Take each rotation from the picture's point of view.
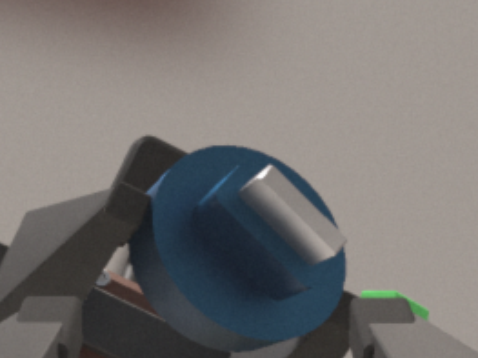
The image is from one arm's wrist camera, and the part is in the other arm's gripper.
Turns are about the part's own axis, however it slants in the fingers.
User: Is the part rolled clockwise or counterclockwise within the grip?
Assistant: clockwise
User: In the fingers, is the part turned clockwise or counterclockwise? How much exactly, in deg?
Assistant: 19 deg clockwise
